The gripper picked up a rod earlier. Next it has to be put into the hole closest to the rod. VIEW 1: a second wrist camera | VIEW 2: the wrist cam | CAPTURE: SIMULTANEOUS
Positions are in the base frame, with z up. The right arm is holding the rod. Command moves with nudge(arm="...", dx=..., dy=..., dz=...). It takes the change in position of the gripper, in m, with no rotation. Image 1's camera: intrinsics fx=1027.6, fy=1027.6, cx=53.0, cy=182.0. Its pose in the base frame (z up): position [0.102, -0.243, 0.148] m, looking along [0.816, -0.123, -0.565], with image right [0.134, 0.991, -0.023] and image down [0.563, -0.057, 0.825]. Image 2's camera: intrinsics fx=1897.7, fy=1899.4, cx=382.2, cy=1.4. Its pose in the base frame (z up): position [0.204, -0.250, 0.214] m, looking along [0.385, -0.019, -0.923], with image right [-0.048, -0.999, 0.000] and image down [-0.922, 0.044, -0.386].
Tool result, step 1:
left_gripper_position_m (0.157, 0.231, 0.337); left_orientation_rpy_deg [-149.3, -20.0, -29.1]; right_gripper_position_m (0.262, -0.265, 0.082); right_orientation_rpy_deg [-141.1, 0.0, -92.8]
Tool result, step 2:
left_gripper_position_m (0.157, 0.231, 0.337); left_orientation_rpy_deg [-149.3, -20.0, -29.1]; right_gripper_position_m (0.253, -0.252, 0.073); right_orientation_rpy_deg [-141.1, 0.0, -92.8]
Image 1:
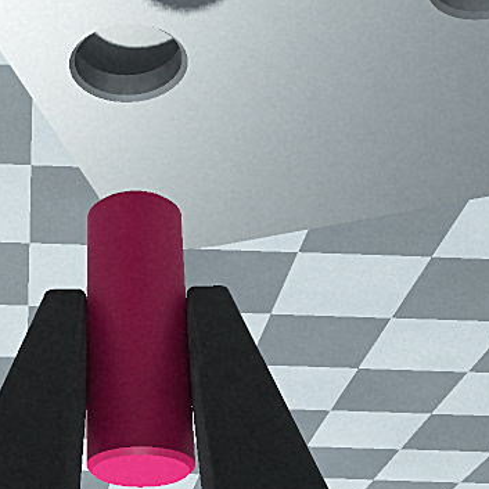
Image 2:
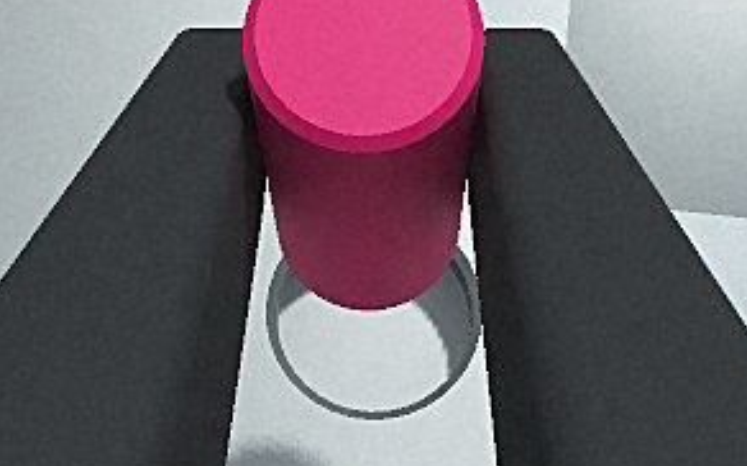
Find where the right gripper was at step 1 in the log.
(0.262, -0.265, 0.082)
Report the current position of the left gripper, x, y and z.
(0.157, 0.231, 0.337)
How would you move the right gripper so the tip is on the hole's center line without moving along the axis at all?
nudge(arm="right", dx=0.000, dy=0.000, dz=0.000)
